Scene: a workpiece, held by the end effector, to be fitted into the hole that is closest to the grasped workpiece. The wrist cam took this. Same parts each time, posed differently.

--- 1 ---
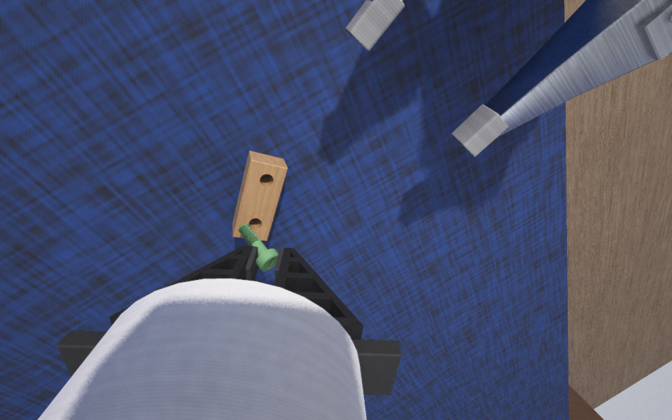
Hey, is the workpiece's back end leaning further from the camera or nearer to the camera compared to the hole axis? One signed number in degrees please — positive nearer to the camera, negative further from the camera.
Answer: -24
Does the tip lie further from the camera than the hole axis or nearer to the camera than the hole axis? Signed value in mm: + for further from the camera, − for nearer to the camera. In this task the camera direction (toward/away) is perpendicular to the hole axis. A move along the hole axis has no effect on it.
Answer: -1.5
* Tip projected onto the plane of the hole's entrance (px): (243, 222)
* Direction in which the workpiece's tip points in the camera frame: [-0.64, -0.65, 0.41]

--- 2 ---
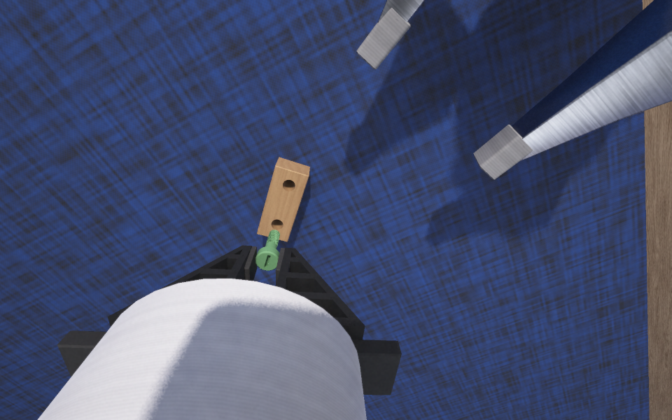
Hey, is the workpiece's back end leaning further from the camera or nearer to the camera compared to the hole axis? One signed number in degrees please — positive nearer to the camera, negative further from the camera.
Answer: 0
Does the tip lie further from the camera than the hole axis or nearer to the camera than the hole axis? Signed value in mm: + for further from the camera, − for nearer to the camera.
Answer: 0.0
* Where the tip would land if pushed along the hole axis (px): (277, 224)
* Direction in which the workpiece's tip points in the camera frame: [-0.04, -0.44, 0.90]

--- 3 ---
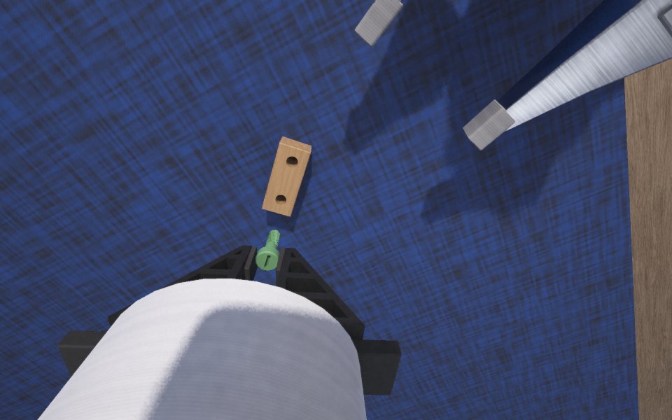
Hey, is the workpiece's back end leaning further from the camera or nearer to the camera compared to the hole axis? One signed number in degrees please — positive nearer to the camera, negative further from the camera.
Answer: 0
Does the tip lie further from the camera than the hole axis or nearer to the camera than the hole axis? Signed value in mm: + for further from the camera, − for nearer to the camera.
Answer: +8.0
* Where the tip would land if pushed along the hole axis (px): (280, 211)
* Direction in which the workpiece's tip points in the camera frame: [-0.04, -0.44, 0.90]
